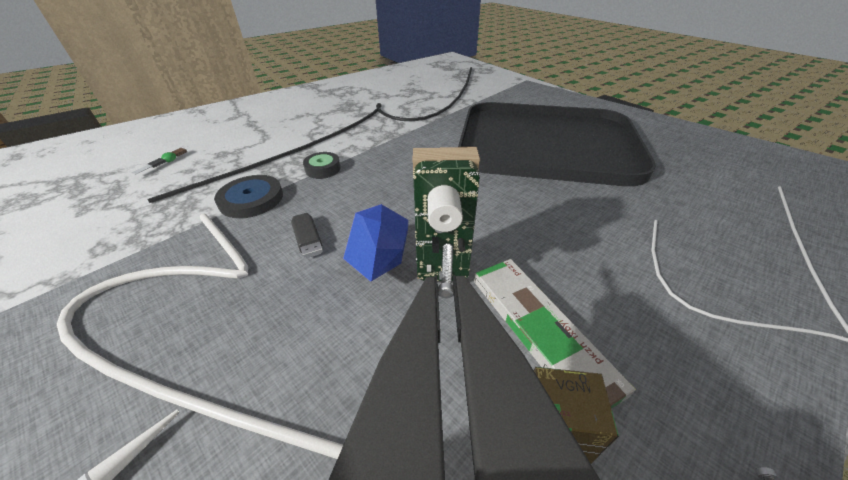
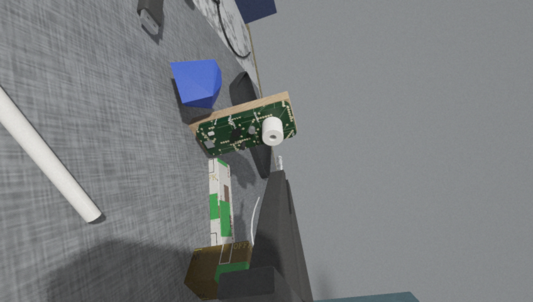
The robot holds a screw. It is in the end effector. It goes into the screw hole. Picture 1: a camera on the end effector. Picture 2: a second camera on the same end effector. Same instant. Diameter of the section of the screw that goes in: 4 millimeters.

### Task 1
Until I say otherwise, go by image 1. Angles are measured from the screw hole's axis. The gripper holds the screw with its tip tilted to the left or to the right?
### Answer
The tip is tilted to the right.
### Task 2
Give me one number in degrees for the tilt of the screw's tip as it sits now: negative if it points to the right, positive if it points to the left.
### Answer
-6°
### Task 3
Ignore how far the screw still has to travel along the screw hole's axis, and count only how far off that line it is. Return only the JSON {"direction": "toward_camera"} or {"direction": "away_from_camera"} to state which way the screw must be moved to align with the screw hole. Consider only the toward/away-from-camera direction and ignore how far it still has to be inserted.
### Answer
{"direction": "away_from_camera"}
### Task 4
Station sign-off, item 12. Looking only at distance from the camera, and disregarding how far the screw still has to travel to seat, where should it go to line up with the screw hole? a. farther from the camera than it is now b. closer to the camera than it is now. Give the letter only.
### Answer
a
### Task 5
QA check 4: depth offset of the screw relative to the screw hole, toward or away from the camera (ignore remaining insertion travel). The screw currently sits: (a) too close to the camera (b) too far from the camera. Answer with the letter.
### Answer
a
